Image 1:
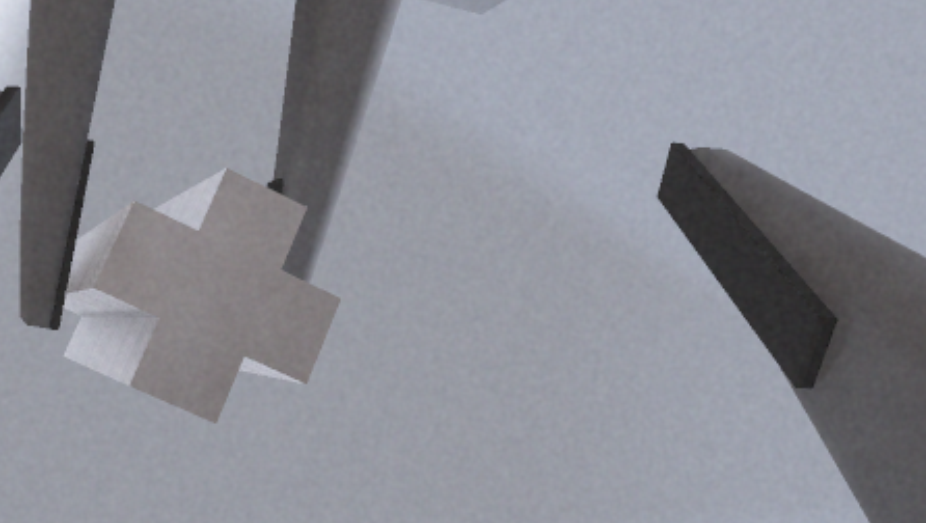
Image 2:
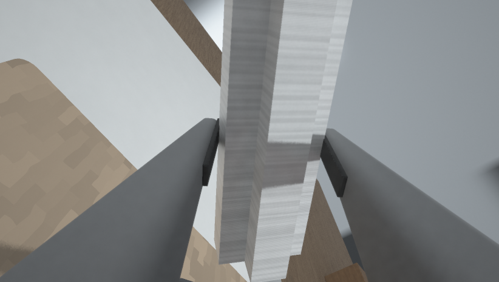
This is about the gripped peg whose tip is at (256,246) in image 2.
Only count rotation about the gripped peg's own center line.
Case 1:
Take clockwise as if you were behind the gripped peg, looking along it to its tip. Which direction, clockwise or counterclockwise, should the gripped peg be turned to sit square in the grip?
clockwise
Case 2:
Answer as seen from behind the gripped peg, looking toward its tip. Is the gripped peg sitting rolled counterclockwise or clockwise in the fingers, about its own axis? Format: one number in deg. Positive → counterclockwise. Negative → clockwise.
15
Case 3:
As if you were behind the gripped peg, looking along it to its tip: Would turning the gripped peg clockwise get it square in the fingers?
yes
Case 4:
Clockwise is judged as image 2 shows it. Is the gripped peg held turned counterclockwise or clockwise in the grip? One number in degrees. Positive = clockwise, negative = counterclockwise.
-15
